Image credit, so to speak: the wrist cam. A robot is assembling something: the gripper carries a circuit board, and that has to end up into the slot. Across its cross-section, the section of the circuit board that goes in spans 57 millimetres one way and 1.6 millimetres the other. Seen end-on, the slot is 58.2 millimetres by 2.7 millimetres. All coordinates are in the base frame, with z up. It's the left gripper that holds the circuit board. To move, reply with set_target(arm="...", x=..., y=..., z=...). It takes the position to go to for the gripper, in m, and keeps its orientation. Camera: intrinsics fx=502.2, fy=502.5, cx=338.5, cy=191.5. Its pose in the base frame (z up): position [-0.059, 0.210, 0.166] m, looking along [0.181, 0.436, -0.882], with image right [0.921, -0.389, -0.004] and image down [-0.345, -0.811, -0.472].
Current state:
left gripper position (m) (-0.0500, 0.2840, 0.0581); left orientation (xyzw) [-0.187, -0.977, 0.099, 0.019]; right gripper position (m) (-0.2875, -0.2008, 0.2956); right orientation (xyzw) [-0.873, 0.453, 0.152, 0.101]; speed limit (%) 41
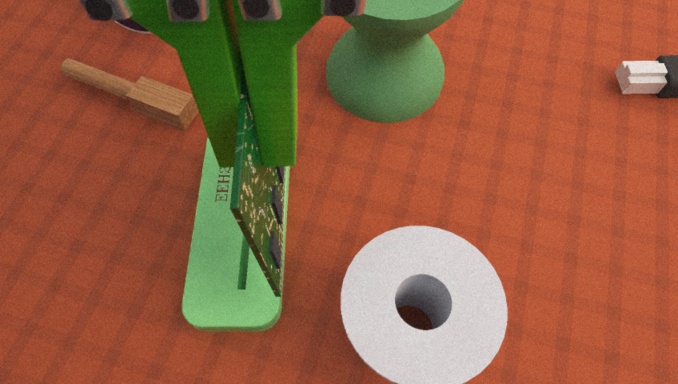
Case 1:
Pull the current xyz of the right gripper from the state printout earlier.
(-0.2875, -0.2008, 0.2956)

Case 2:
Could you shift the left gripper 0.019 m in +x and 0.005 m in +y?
set_target(arm="left", x=-0.0310, y=0.2890, z=0.0581)
